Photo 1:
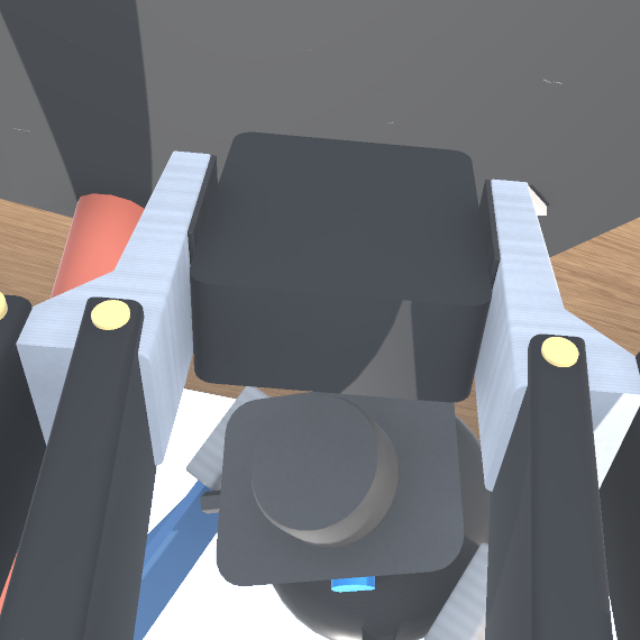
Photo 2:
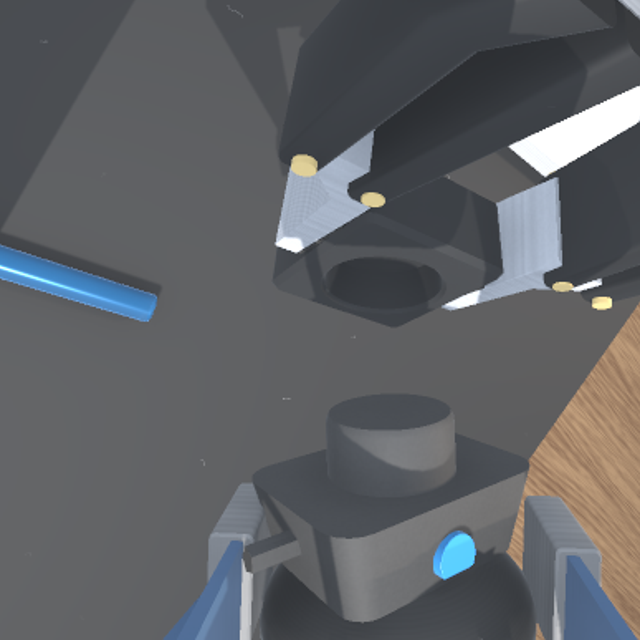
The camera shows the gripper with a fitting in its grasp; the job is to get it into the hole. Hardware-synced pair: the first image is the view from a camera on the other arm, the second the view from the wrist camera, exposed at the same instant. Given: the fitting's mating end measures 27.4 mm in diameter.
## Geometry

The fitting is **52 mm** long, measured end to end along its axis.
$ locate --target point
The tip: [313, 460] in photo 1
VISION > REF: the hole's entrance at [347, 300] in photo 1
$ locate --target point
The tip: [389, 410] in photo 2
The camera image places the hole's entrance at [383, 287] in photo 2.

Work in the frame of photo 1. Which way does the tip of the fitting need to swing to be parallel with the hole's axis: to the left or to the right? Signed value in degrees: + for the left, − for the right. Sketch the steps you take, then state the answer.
Tip at [313, 460]
50 mm back along its center line: [387, 519]
If it were straight, that would be at [302, 606]
The difference has a component of 78.6 px to the right
At about 4.27 px/mm, that's 78.6 / 4.27 = 18.4 mm
Its rear end leans asin(18.4 / 50) = 22° that way, so its tip points to the left
So: -22
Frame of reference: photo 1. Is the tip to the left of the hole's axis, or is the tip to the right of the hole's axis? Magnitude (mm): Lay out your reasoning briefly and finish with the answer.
Tip at [313, 460], hole at [347, 300]
Gap along the axis ≈ 33.5 mm
Pushed straight in, it lands at [323, 329]
Its miss has a component of 21.5 px to the left
Scale that way ≈ 5.77 px/mm
Offset = 21.5 / 5.77 = 3.7 mm
So: 3.7 mm left
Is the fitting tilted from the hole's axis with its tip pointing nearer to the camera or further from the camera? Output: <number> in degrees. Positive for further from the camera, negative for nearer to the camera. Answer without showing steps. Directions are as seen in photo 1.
-24
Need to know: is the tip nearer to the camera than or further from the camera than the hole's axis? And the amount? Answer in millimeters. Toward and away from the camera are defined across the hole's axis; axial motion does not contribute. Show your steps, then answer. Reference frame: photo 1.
Photo 1: tip at [313, 460], hole at [347, 300]
Photo 2: tip at [389, 410], hole at [383, 287]
Let g be the gap along the axis, d the offset away from photo 1's camera, and s the offset to the right in photo 1
s ≈ -3.7 mm
In photo 1 it looks 31.2 mm out along the axis: 0.77 g - 0.63 d - 0.01 s = 31.2
In photo 2 it looks 25.9 mm out along the axis: 0.89 g + 0.36 d + 0.27 s = 25.9
Solving: g = 33.6 mm, d = -8.4 mm
So: 8.4 mm nearer
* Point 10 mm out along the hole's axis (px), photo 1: [343, 341]
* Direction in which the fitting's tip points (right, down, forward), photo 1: [-0.30, -0.50, -0.81]
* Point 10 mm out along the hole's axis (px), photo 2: [382, 324]
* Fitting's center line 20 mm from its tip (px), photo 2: [392, 503]
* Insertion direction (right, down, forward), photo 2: [0.04, -0.85, 0.52]
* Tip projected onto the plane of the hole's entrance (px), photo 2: [392, 271]
